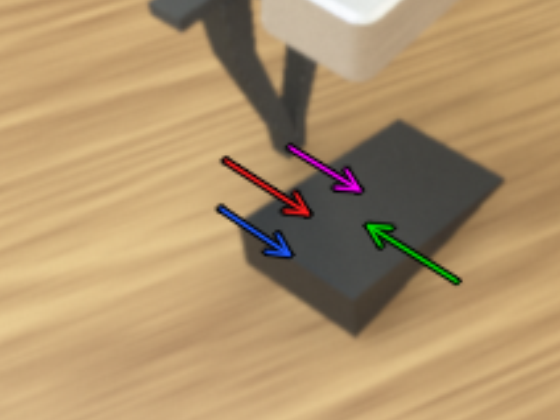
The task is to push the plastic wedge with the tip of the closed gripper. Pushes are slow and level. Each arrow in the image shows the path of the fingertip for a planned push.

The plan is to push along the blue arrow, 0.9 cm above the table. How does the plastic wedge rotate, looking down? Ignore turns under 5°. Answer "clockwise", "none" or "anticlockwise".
anticlockwise
